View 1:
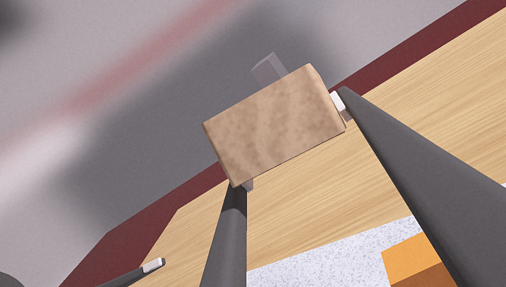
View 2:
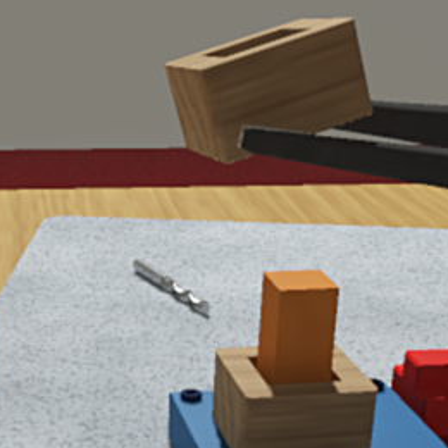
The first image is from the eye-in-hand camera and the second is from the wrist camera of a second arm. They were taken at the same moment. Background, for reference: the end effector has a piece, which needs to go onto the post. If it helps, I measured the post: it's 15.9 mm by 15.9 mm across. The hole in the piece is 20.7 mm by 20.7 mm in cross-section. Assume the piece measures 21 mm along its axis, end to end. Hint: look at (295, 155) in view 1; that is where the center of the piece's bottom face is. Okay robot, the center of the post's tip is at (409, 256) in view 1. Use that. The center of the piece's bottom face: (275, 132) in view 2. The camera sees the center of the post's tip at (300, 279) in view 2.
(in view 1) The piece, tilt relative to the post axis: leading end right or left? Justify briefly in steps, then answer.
Leading end at (295, 155)
20 mm back along its center line: (266, 99)
If it were straight, that would be at (258, 104)
The difference has a component of 8.9 px right
At about 3.2 px/mm, that's 8.9 / 3.2 = 2.8 mm
Its rear end leans asin(2.8 / 20) = 8° that way, so its leading end points left
Answer: left
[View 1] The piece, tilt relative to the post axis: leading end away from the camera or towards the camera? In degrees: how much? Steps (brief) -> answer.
If it were straight, the piece would be seen about 73° from end-on
It's seen about 89° from end-on
Its rear end leans 89 - 73 = 16° away from the camera, so its leading end points towards the camera
Answer: towards, 16 deg
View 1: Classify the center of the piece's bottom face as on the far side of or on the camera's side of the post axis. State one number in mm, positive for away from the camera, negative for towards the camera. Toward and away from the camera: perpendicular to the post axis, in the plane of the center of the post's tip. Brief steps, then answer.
View 1: leading end at (295, 155), post at (409, 256)
View 2: leading end at (275, 132), post at (300, 279)
Let g be the gap along the axis, d the offset away from view 1's camera, and s the offset to the right in view 1
s ≈ -10.3 mm
In view 1 it looks 42.0 mm out along the axis: 0.81 g + 0.59 d + 0.03 s = 42.0
In view 2 it looks -8.6 mm across the axis (right is positive): -0.86 d - 0.5 s = -8.6
Solving: g = 40.6 mm, d = 16.0 mm
Answer: 16.0
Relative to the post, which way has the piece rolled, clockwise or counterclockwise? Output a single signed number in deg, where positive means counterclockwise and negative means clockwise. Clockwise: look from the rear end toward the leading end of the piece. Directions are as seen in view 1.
3
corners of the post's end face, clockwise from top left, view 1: (380, 252), (426, 229), (443, 261), (390, 285)
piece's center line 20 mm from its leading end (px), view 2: (254, 45)
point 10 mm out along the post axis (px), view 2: (303, 242)
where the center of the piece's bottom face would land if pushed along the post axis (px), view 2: (264, 297)
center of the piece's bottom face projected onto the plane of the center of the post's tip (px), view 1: (363, 249)
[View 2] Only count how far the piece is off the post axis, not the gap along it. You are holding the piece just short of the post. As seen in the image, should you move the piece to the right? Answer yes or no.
Yes
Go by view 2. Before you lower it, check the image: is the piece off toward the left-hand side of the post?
Yes
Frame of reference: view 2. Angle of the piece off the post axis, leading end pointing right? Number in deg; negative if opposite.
17
